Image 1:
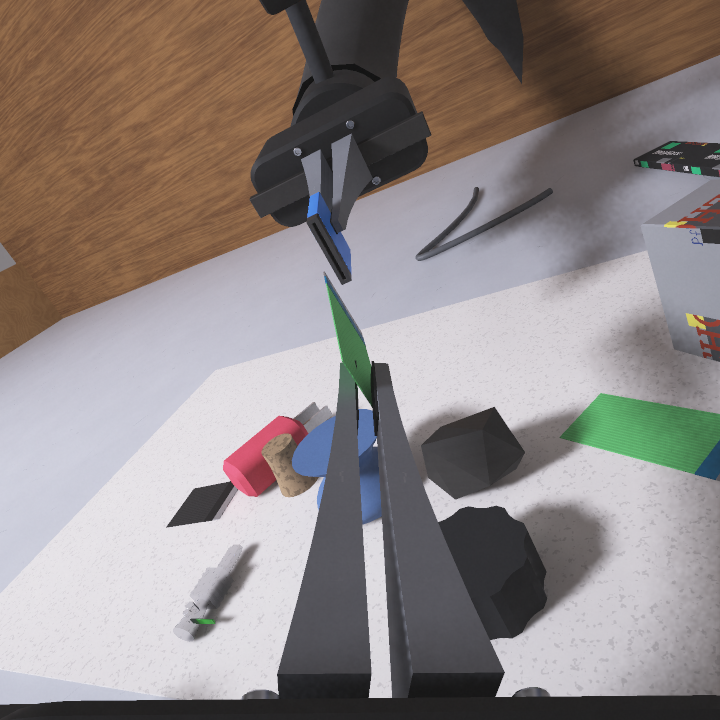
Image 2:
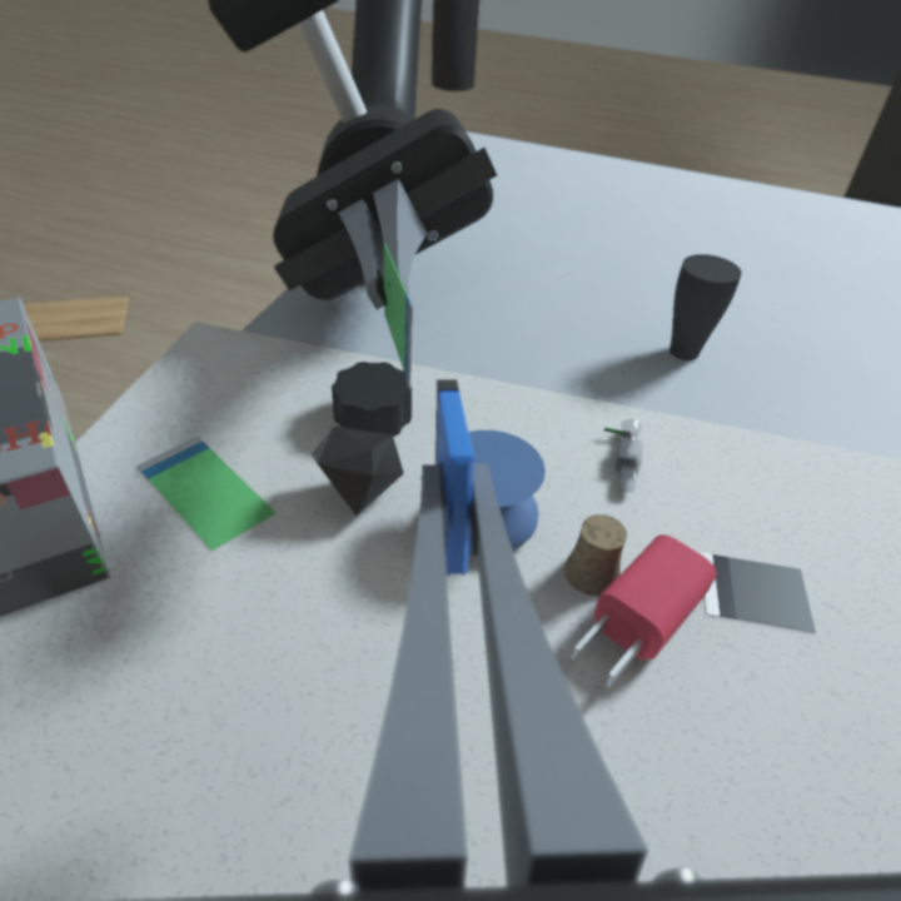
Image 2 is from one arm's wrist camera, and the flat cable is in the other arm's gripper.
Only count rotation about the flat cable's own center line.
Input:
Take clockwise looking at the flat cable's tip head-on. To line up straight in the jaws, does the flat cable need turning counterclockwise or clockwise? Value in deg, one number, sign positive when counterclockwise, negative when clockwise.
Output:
30.3
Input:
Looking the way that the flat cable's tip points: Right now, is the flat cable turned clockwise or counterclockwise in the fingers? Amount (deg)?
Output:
30.3° counterclockwise
